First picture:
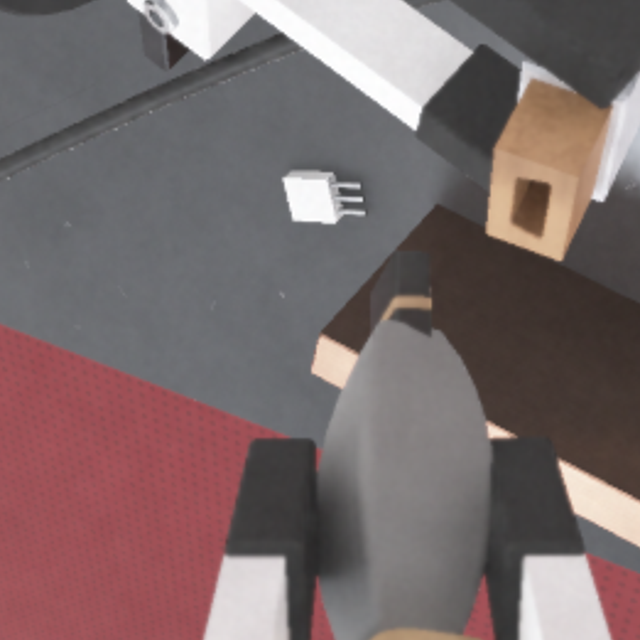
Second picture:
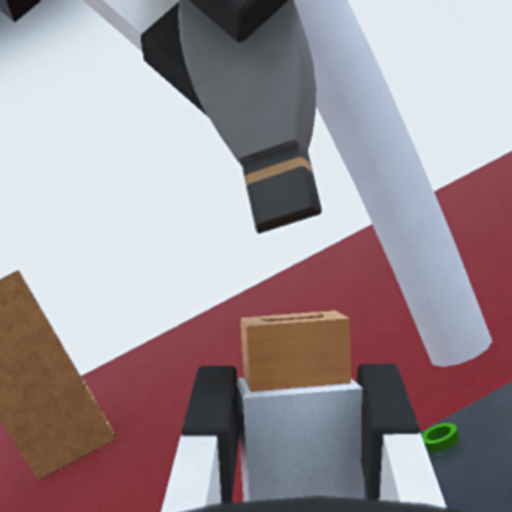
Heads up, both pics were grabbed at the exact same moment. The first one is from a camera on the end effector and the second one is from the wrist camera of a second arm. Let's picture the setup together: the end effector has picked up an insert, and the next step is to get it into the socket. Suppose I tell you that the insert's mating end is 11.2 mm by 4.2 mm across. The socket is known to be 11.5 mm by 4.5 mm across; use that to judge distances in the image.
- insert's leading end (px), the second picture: [286, 220]
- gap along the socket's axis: 16.8 mm
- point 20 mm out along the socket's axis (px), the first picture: [465, 335]
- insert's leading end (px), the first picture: [398, 275]
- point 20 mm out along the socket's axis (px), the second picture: [287, 200]
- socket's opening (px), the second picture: [292, 318]
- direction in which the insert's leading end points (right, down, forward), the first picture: [0.01, -0.89, 0.45]
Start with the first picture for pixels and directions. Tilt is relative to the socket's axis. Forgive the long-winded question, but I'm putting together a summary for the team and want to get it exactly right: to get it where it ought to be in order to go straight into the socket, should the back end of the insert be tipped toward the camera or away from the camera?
Away
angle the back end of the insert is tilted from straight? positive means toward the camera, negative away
+12.0°
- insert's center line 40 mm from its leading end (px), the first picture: [401, 580]
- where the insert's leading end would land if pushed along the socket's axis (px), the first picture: [454, 170]
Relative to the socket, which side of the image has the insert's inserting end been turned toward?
Left
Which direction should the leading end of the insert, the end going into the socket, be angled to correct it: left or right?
right
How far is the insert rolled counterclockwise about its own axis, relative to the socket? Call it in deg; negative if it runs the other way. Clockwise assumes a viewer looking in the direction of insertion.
-20.0
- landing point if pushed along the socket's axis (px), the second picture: [291, 327]
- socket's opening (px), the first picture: [529, 207]
